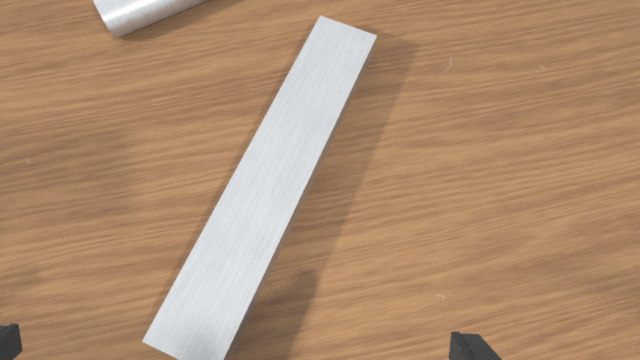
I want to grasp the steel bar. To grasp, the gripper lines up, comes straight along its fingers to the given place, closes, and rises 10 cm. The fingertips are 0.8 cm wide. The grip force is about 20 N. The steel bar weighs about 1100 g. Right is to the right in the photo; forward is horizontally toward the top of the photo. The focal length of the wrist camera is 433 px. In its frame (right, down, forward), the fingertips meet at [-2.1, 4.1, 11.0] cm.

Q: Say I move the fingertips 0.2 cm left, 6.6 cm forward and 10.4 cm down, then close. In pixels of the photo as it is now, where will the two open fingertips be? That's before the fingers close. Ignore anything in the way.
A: [172, 209] and [375, 213]

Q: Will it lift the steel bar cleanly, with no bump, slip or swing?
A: No.

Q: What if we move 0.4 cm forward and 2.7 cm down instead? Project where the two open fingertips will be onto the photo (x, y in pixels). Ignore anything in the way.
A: [78, 326] and [423, 332]

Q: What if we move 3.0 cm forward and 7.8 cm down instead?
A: [148, 270] and [390, 275]

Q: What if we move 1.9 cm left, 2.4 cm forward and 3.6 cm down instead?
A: [50, 265] and [358, 271]
